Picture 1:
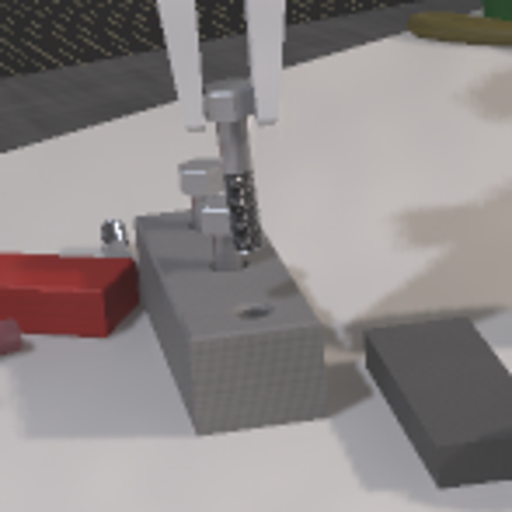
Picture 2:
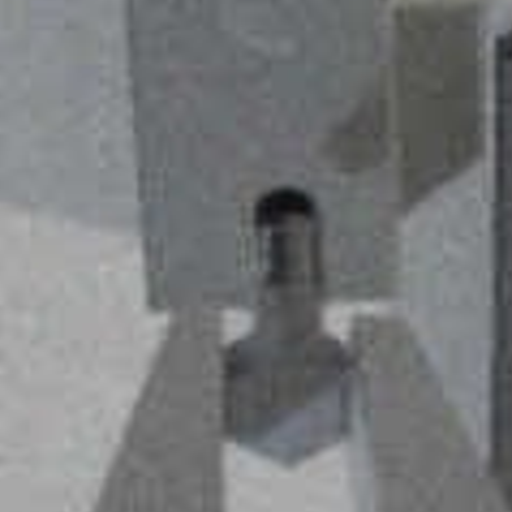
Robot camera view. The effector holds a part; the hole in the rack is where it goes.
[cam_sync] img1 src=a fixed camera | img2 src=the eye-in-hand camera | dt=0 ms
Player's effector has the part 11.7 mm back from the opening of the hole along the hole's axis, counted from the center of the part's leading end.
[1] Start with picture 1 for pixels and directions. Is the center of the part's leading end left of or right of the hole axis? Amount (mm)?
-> 0 mm
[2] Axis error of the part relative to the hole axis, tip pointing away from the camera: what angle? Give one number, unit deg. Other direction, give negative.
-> 0
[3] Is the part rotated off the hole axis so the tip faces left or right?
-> right
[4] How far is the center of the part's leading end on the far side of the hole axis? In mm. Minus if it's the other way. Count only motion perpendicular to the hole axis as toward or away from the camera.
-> 2
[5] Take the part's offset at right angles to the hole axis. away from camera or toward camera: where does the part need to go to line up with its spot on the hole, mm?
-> toward camera, 2 mm
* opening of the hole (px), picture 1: (253, 310)
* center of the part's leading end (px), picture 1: (247, 247)
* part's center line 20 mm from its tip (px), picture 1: (234, 147)
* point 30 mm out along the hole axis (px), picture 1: (241, 158)
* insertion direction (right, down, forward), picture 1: [0.09, 0.96, 0.26]
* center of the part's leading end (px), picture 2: (291, 244)
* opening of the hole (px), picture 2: (285, 220)
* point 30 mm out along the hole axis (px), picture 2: (297, 355)
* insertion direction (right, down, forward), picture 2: [-0.01, -0.20, 0.98]
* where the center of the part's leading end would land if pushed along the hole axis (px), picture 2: (287, 198)
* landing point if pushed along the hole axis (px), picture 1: (252, 305)
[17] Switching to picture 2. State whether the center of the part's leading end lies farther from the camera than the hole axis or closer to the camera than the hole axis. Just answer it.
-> closer
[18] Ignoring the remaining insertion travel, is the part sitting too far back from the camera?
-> No.
